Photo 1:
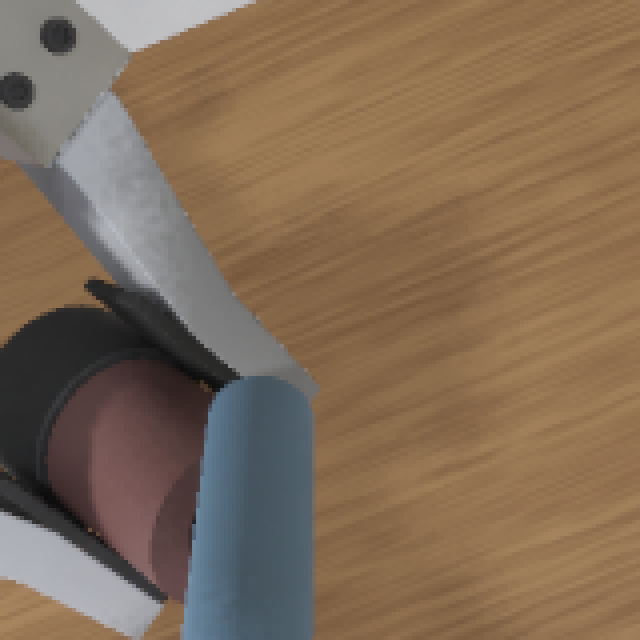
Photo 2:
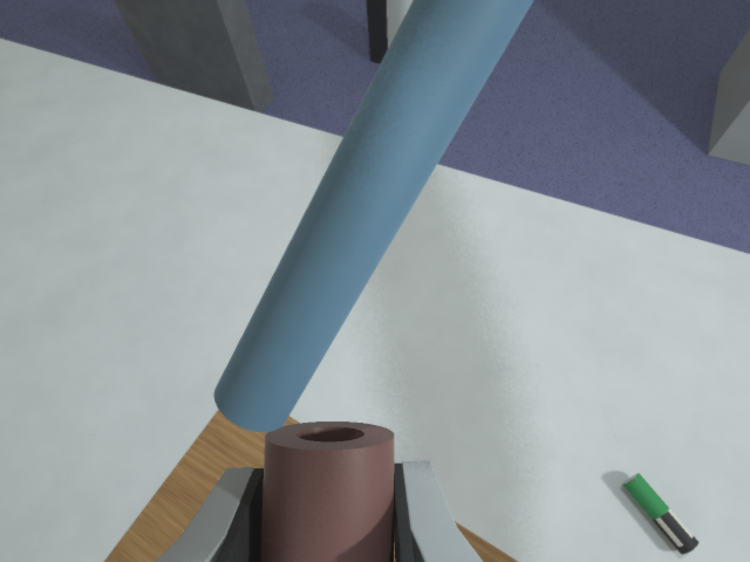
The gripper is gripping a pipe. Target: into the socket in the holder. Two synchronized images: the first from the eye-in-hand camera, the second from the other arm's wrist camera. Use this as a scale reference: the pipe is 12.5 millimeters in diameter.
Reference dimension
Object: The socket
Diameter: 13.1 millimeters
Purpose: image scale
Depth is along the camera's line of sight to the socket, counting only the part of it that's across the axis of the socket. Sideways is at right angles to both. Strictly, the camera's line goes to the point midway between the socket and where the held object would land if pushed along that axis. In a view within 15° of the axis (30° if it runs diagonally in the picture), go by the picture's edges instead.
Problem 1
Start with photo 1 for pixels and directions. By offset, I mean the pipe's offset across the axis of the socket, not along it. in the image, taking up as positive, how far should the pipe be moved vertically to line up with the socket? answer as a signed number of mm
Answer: -12.1 mm
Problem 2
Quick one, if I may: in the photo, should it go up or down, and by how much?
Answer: Down, 12.1 mm
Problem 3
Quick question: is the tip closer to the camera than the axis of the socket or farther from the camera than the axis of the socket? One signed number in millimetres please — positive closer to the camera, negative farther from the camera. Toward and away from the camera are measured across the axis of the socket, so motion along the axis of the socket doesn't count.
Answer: 14.6
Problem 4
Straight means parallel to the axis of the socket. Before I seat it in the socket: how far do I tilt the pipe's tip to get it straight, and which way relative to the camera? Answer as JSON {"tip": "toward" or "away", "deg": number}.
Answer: {"tip": "toward", "deg": 28}
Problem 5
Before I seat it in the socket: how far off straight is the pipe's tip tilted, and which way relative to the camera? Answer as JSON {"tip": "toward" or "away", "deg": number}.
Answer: {"tip": "away", "deg": 28}
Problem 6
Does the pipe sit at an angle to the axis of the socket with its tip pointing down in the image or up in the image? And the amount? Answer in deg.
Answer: 27° up
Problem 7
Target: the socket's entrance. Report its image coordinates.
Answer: (231, 522)
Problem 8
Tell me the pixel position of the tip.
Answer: (261, 422)
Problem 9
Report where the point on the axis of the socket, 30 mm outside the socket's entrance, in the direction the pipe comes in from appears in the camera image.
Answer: (382, 638)
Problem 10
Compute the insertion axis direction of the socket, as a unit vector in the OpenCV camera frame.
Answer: [-0.63, -0.44, 0.64]
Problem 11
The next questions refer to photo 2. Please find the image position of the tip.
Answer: (252, 402)
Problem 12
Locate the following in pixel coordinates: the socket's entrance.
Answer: (330, 433)
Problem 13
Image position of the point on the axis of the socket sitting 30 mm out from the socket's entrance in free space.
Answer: (333, 280)
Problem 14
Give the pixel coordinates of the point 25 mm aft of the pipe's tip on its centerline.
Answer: (322, 275)
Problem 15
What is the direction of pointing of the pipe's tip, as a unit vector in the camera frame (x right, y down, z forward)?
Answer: [-0.49, 0.82, 0.30]
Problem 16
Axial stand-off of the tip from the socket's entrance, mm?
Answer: 8.1 mm
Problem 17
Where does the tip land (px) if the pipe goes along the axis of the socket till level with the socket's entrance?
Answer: (250, 454)
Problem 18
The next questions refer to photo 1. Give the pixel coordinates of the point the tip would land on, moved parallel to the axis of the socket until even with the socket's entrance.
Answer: (221, 395)
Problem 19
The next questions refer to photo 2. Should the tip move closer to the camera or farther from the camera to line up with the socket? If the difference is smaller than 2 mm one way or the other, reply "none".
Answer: Farther
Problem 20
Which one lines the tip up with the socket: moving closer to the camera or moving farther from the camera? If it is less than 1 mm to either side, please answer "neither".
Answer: Farther
